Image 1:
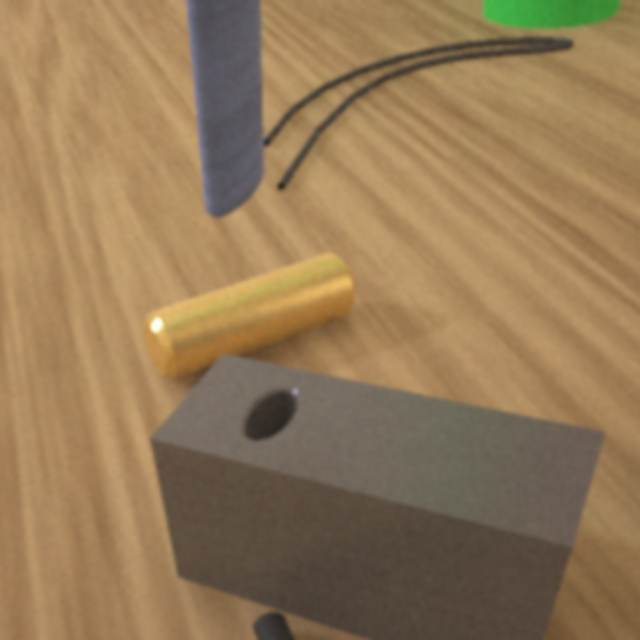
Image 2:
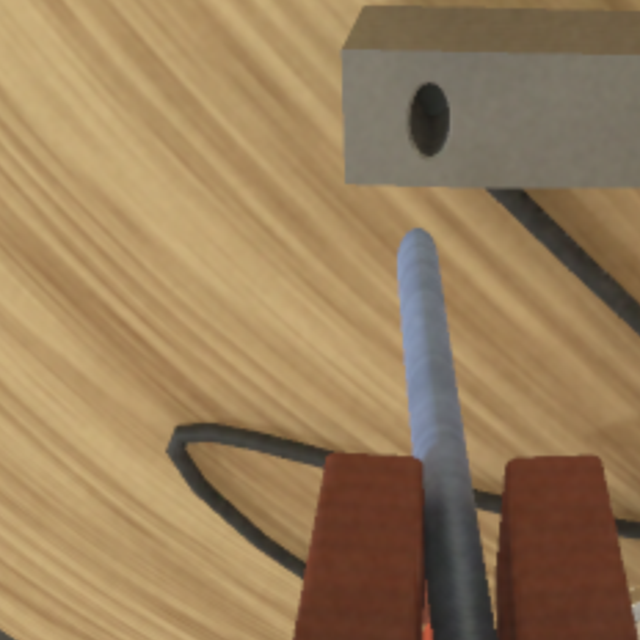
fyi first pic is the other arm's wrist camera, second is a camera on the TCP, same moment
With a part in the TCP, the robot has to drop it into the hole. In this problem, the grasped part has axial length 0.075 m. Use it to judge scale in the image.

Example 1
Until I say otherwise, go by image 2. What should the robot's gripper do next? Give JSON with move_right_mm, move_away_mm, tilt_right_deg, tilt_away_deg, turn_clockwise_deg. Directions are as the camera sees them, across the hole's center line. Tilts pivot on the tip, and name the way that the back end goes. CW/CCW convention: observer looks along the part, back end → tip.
{"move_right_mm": 0.0, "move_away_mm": -6.0, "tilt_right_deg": -7, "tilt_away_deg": -9, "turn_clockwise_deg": 0}
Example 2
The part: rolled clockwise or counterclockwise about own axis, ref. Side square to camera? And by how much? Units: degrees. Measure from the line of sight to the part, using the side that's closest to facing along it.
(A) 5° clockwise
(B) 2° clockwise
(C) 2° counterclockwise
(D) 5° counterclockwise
A
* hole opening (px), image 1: [271, 412]
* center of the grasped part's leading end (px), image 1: [235, 192]
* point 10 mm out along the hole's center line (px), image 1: [268, 365]
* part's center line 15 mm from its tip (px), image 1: [229, 80]
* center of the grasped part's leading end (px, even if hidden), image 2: [417, 260]
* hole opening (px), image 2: [429, 121]
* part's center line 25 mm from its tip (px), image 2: [431, 388]
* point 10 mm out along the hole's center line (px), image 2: [428, 141]
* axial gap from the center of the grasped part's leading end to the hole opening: 42 mm
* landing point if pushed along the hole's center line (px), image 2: [427, 149]
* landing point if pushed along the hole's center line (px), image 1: [254, 431]
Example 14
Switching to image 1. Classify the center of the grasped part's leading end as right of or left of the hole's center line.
left
